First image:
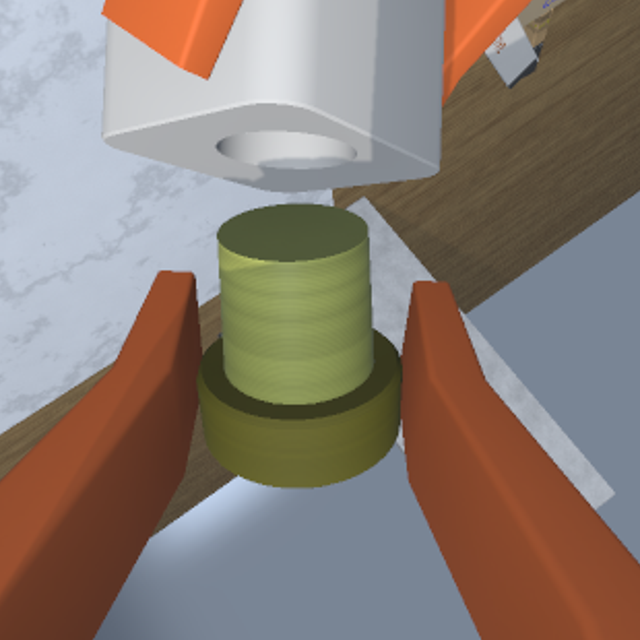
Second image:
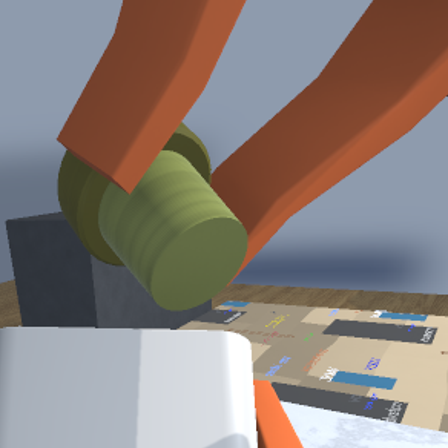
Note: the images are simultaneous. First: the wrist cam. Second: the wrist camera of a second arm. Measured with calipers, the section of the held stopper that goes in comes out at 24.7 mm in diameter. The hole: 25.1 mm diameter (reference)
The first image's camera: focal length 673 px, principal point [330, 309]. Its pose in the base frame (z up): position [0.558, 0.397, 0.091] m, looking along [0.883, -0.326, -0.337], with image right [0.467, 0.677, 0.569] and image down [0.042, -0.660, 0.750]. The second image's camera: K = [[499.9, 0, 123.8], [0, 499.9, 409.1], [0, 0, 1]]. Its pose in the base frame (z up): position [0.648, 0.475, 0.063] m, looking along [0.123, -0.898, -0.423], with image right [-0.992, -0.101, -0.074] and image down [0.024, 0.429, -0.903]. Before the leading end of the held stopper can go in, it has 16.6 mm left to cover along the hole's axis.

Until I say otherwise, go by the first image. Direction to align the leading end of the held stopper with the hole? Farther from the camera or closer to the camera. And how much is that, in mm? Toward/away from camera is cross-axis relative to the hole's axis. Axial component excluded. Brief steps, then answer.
The first image: leading end at [293, 229], hole at [287, 151]
The second image: leading end at [200, 267], hole at [133, 365]
Let g be the gap along the axis, d the offset away from the first image's camera, and s the offset to the right in the first image
s ≈ 1.5 mm
In the first image it looks 11.4 mm out along the axis: 0.97 g + 0.25 d = 11.4
In the second image it looks 13.6 mm across the axis (right is positive): -0.79 d - 0.62 s = 13.6
Solving: g = 16.5 mm, d = -18.4 mm
=> farther, 18.4 mm
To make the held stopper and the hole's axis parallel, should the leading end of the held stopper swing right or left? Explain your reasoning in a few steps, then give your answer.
Leading end at [293, 229]
30 mm back along its center line: [301, 391]
If it were straight, that would be at [285, 429]
The difference has a component of 15.7 px right
At about 6.21 px/mm, that's 15.7 / 6.21 = 2.5 mm
Its back end leans asin(2.5 / 30) = 5° that way, so its leading end points left
=> right
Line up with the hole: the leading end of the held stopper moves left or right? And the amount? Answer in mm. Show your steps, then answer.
Leading end at [293, 229], hole at [287, 151]
Gap along the axis ≈ 16.6 mm
Pushed straight in, it lands at [297, 120]
Its miss has a component of 9.0 px right
Scale that way ≈ 6.06 px/mm
Offset = 9.0 / 6.06 = 1.5 mm
=> left, 1.5 mm
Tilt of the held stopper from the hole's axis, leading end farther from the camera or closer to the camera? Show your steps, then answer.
If it were straight, the held stopper would be seen about 82° from end-on
It's seen about 112° from end-on
Its back end leans 112 - 82 = 30° farther from the camera, so its leading end points closer to the camera
=> closer
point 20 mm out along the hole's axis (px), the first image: [282, 263]
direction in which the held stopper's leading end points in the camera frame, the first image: [-0.02, -0.87, -0.49]
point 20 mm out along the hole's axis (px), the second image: [133, 285]
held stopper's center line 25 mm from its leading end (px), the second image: [144, 201]
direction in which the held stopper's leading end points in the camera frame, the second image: [0.44, 0.75, -0.50]
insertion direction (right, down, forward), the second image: [-0.01, 0.96, -0.29]
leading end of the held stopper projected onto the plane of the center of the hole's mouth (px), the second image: [202, 341]
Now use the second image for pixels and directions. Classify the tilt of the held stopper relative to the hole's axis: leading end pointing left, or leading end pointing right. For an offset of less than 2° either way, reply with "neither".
right
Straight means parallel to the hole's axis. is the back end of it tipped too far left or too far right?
left
